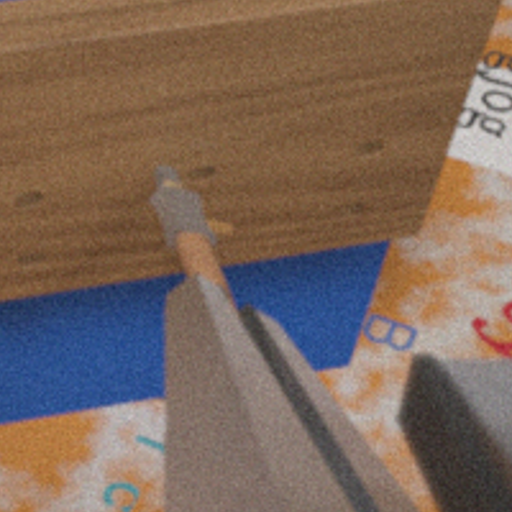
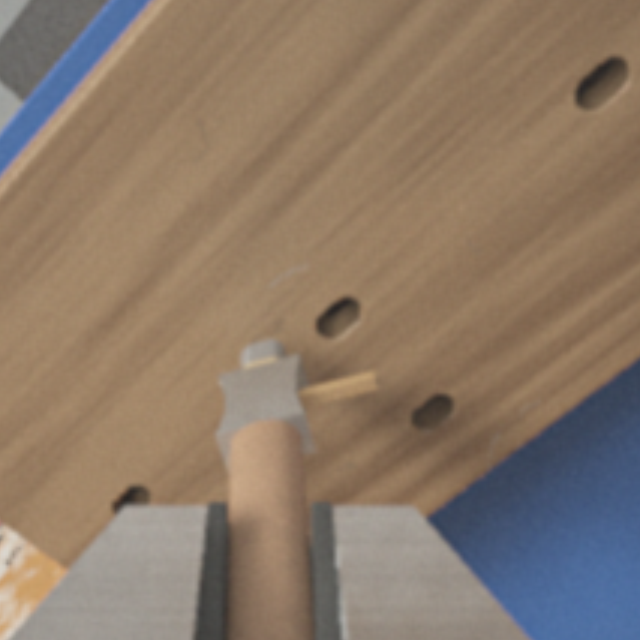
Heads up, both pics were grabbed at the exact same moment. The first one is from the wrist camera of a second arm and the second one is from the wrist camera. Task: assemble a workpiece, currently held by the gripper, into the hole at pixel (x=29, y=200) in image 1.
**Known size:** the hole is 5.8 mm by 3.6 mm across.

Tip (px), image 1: x=164, y=171
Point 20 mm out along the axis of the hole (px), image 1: x=50, y=271
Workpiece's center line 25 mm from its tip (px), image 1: x=199, y=261
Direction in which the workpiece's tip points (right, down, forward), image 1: [-0.19, -0.80, 0.56]
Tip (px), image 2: x=263, y=351
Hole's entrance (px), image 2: x=132, y=503
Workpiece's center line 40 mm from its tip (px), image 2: x=268, y=562
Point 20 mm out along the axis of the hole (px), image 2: x=114, y=600
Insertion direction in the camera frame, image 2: [-0.02, -0.61, 0.79]
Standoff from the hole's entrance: 1.2 mm
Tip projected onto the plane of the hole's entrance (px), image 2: x=263, y=346
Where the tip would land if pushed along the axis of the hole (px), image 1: x=162, y=167
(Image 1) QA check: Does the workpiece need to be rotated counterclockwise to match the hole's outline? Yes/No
Yes
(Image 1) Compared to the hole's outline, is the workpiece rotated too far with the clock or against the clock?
with
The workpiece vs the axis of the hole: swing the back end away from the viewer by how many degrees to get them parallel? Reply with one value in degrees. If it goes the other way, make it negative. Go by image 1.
-1
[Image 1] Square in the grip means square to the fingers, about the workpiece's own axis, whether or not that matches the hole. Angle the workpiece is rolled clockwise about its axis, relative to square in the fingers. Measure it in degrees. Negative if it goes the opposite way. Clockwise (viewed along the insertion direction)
-16
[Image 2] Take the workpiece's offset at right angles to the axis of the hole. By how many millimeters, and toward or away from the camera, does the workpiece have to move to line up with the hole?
23.7 mm away from the camera.
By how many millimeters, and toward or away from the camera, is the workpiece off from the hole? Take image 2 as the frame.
23.7 mm toward the camera.
